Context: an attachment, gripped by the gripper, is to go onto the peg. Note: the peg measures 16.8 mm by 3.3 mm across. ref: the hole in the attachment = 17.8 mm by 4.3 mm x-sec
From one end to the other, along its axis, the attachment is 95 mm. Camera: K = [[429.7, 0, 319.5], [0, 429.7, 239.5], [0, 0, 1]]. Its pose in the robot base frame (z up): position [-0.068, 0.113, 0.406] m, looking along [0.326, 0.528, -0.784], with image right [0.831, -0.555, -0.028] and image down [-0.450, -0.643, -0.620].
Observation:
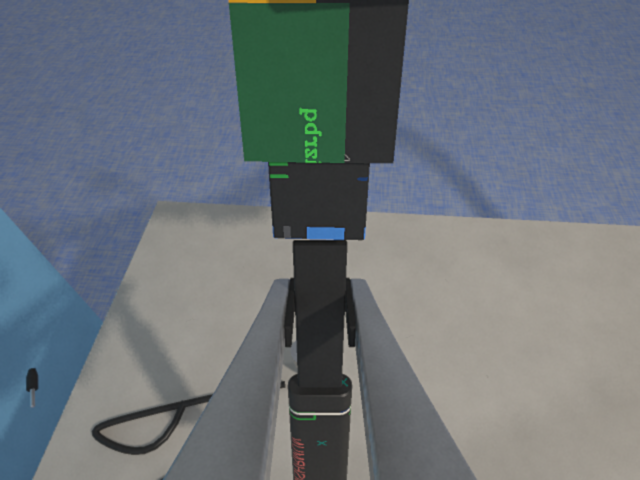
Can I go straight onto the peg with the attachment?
Not yet. Turn the attachment 2° counterclockwise, as seen from its back end. Shift the attachment 2.3 mm farther from the camera. Then slide it straight on.

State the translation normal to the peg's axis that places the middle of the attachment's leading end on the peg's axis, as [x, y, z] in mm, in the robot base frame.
[1.3, 1.7, -0.8]

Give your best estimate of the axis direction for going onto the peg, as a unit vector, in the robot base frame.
[-0.21, -0.27, -0.94]

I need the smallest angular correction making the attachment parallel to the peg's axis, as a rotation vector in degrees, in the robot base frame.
[0, 0, 0]

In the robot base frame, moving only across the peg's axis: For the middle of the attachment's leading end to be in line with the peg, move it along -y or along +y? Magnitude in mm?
1.7 mm +y

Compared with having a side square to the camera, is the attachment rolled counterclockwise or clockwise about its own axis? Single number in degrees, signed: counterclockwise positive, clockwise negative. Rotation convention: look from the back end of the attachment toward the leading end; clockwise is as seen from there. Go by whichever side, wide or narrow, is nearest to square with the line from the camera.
-2
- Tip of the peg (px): (319, 242)
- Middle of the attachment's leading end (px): (319, 228)
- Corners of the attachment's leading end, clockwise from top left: (278, 217), (363, 219), (365, 240), (272, 239)
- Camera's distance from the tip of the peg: 13.1 cm
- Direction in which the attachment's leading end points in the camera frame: [0.00, 0.85, 0.53]
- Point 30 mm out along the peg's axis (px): (319, 147)
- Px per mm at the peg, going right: 3.3
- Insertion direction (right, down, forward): [0.00, 0.85, 0.53]
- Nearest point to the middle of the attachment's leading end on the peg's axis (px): (319, 224)
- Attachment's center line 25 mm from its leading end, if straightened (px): (319, 146)
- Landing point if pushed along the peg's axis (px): (319, 246)
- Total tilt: 0°
